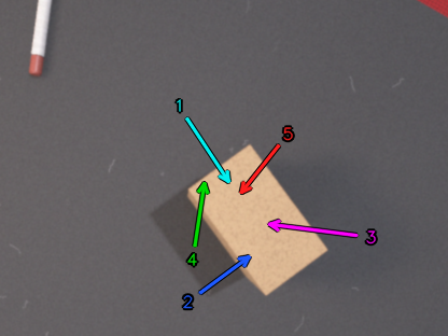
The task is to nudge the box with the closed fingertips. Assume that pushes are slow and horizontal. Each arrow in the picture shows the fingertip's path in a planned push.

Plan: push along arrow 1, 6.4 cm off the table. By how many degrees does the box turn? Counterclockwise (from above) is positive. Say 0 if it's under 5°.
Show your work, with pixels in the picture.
The push goes from [187, 118] to [228, 181].
In the picture, it goes mostly down.
The center of mass is at [247, 219]. Projected to the push's height, it's at [253, 219].
The push's line passes through the center of mass.
Pushing down, through the center of mass, slides it with almost no turn.
Answer: 0
